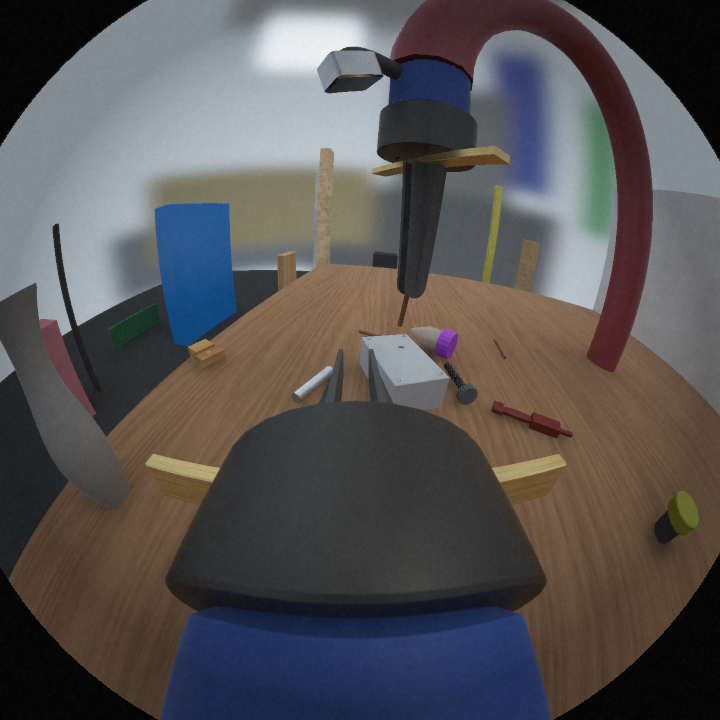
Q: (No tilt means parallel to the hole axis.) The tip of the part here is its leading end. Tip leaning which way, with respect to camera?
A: Away from the camera.

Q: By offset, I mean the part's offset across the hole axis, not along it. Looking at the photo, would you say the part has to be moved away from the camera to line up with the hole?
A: Yes

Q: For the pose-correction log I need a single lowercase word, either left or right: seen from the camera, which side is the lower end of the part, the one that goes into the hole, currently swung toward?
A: left

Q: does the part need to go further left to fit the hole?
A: no

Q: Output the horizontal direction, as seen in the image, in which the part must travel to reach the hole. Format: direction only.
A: right

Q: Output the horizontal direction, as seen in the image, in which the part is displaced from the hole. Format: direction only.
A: left
